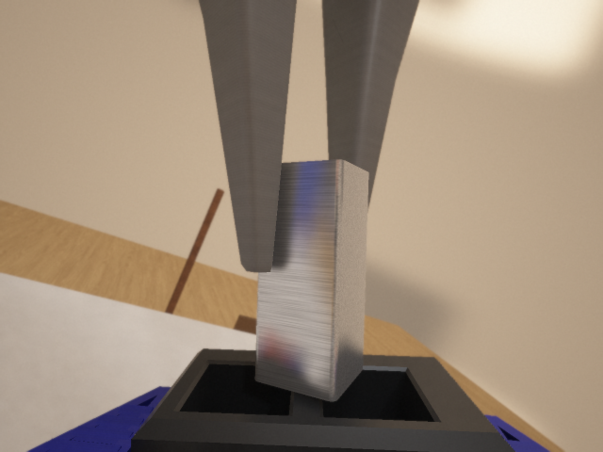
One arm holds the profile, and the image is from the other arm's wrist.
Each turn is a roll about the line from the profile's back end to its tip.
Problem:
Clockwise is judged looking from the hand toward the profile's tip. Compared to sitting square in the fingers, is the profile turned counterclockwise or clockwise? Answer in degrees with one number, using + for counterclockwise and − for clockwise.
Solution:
20

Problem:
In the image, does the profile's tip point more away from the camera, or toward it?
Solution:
away

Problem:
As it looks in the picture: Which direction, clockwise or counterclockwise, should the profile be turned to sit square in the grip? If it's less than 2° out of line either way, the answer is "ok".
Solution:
clockwise

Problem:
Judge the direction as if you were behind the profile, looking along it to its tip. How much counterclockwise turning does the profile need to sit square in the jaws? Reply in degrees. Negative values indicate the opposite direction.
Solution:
-20

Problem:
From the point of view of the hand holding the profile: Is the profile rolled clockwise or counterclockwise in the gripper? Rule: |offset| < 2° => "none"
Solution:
counterclockwise
